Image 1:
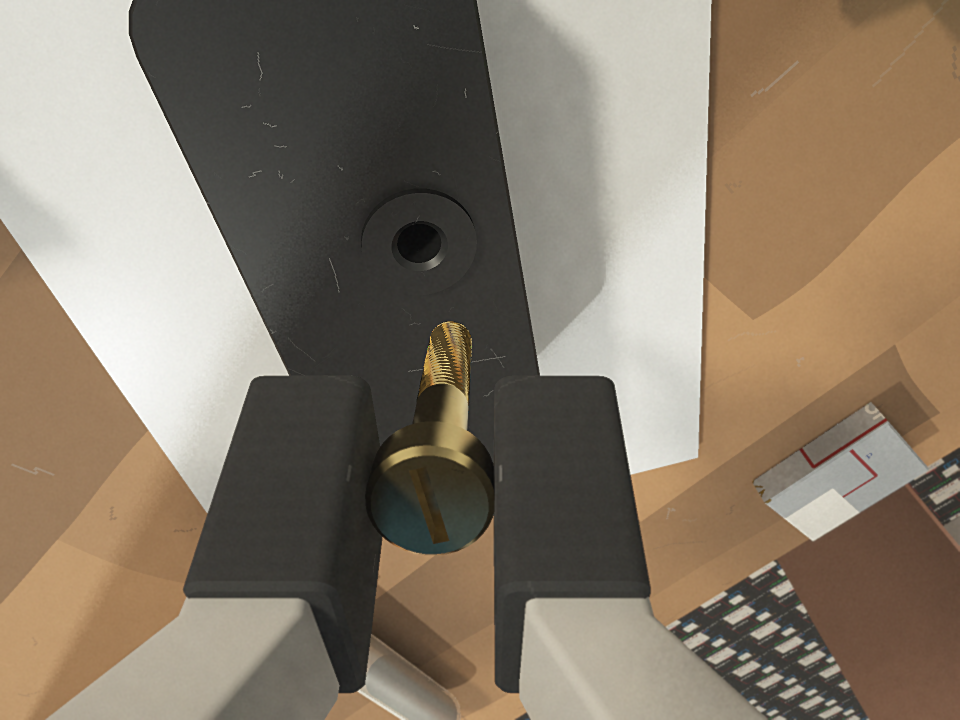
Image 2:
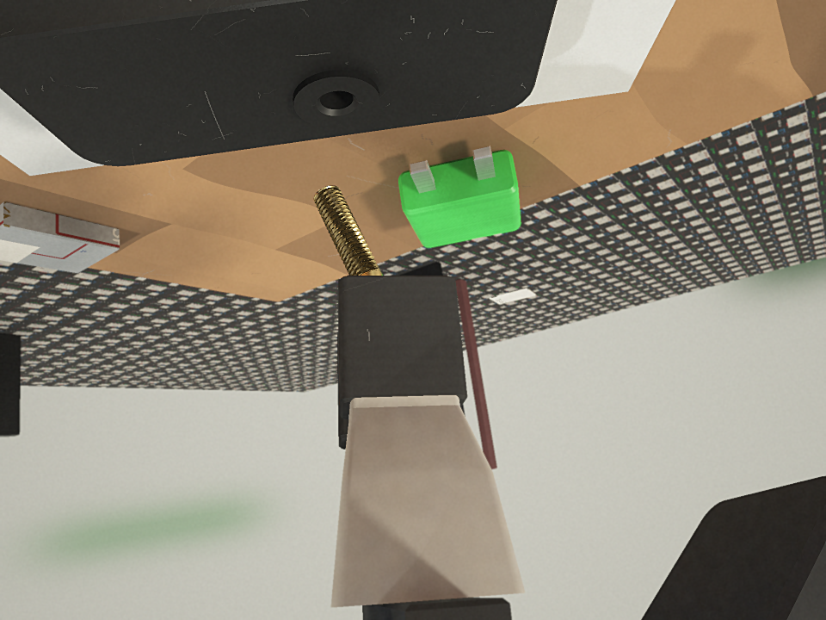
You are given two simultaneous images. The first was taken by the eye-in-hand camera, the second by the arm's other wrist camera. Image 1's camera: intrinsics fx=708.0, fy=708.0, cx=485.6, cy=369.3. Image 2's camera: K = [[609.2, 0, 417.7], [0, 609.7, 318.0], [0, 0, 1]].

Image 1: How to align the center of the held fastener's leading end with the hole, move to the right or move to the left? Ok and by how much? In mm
left, 1.7 mm
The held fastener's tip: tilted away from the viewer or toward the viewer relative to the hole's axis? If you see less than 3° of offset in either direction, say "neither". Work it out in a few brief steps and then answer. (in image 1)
Tip at (450, 340)
30 mm back along its center line: (437, 448)
If it were straight, that would be at (487, 507)
The difference has a component of 57.2 px toward the viewer
At about 6.51 px/mm, that's 57.2 / 6.51 = 8.8 mm
Its tail end leans asin(8.8 / 30) = 17° that way, so its tip points away from the viewer
So: away
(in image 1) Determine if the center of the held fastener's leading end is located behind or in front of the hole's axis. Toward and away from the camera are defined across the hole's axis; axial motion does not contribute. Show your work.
Image 1: tip at (450, 340), hole at (419, 246)
Image 2: tip at (326, 194), hole at (337, 103)
Let g be the gap along the axis, d the offset away from image 1's camera, and s the offset to the right in image 1
s ≈ 1.7 mm
In image 1 it looks 13.3 mm out along the axis: 0.49 g + 0.87 d - 0.01 s = 13.3
In image 2 it looks 17.0 mm out along the axis: 0.83 g + 0.02 d + 0.55 s = 17.0
Solving: g = 19.2 mm, d = 4.5 mm
So: behind
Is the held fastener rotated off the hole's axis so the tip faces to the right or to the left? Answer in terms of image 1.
right
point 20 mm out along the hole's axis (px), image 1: (434, 320)
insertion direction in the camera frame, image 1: [-0.17, -0.63, 0.76]
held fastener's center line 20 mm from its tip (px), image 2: (365, 275)
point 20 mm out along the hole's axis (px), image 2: (348, 191)
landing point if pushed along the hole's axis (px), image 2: (317, 110)
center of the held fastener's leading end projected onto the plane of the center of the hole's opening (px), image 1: (435, 268)
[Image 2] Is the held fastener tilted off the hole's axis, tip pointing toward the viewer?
no
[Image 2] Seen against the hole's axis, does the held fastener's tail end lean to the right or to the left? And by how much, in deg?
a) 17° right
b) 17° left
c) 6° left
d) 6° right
a
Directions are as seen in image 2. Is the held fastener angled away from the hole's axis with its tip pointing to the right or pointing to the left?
left
